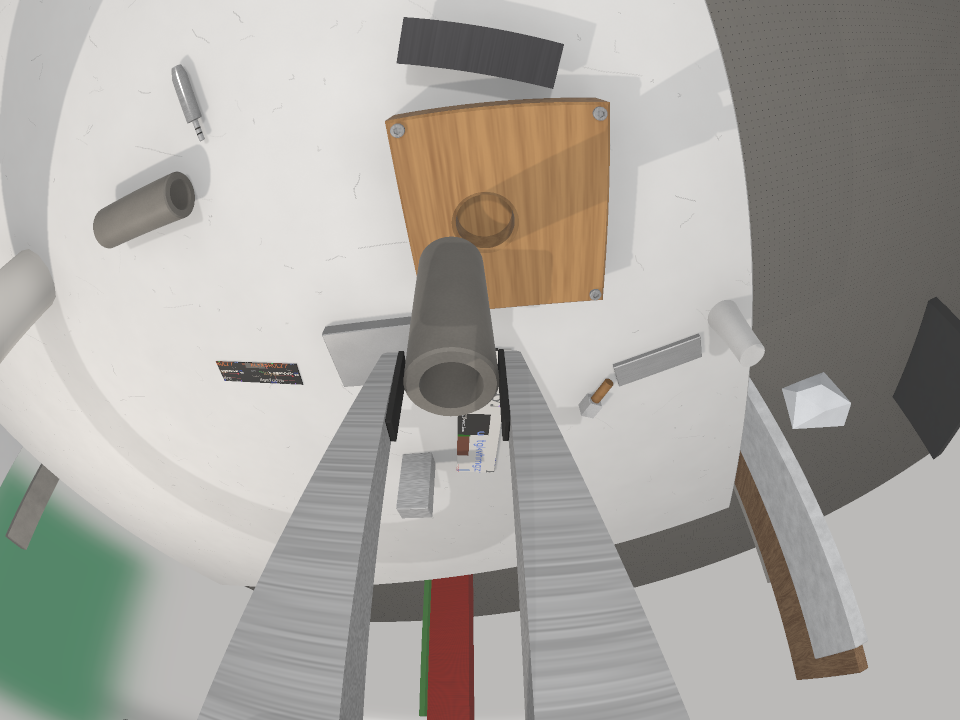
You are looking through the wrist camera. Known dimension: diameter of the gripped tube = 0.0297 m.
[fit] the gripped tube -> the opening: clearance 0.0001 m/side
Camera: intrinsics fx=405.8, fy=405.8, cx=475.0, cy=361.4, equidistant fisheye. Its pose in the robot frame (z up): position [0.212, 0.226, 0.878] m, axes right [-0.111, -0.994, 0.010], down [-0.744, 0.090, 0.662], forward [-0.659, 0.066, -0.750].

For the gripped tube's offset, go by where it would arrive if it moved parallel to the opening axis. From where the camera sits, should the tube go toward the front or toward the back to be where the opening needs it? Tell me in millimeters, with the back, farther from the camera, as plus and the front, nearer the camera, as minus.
-11 mm
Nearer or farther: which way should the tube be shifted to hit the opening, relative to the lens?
Nearer
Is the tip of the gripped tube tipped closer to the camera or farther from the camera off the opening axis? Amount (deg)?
0°
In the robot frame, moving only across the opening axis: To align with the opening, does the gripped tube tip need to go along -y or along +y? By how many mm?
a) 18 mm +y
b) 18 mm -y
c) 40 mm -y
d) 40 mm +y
b
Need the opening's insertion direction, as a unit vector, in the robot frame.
[0.00, 0.00, -1.00]
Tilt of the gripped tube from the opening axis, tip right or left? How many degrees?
Left, 2°
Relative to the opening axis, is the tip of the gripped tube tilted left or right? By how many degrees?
Left, 2°
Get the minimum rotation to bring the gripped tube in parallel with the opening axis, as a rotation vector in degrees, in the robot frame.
[-2, 0, 0]
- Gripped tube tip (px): (451, 265)
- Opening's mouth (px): (485, 223)
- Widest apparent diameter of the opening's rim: 59 px
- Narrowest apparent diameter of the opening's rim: 54 px
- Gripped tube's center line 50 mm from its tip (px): (451, 331)
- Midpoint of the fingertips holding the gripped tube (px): (451, 360)
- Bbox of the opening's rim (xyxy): [455, 195, 515, 249]
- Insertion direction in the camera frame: [-0.01, -0.66, 0.75]
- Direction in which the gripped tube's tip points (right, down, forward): [-0.05, -0.66, 0.75]
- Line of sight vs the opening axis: 22°
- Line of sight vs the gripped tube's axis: 28°
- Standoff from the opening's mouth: 26 mm
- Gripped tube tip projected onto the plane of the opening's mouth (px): (453, 242)
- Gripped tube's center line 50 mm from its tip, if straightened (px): (445, 331)
